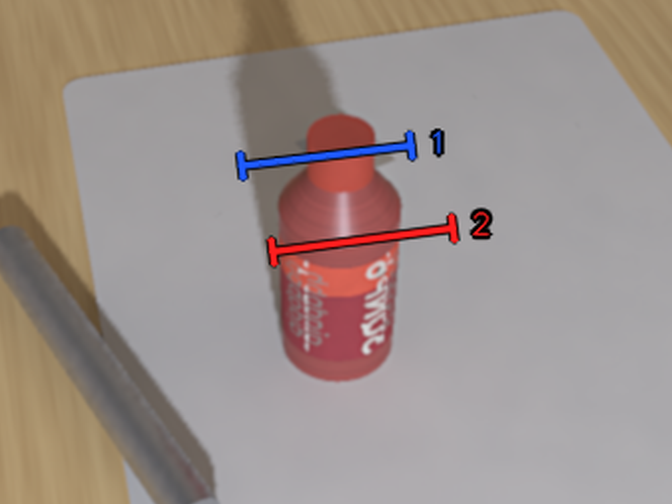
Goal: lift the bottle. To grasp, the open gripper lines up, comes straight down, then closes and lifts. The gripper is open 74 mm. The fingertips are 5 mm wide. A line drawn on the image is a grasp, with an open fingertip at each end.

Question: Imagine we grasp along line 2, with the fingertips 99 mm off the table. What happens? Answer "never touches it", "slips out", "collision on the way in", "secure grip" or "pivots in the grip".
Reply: never touches it
